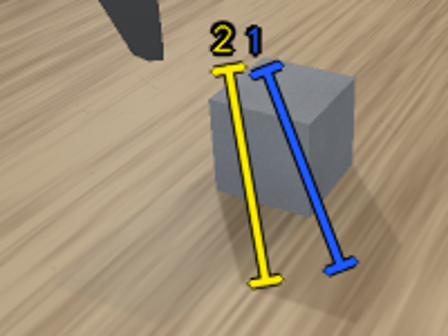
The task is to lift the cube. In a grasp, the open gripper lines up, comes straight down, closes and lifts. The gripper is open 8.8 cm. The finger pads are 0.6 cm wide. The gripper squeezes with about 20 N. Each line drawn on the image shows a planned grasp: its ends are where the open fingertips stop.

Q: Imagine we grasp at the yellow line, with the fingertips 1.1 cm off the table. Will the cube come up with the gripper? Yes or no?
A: No
